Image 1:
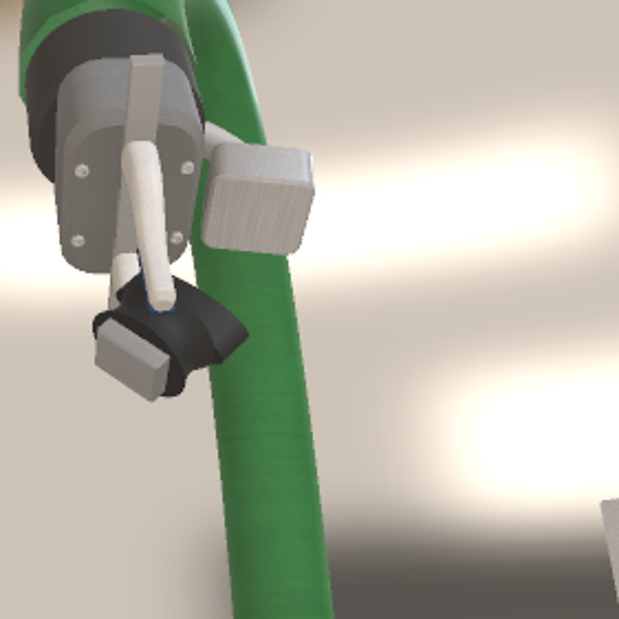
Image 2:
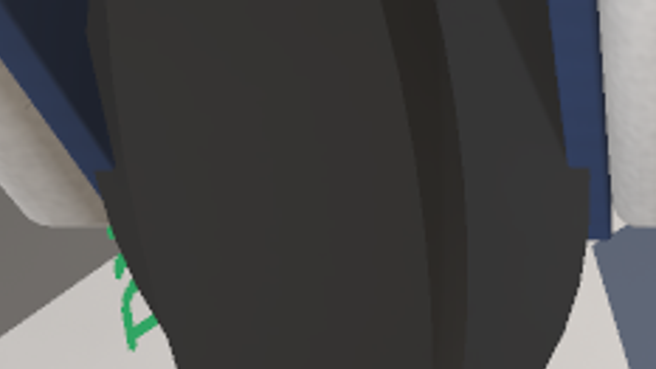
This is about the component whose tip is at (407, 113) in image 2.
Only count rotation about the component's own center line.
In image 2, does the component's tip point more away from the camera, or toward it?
Away
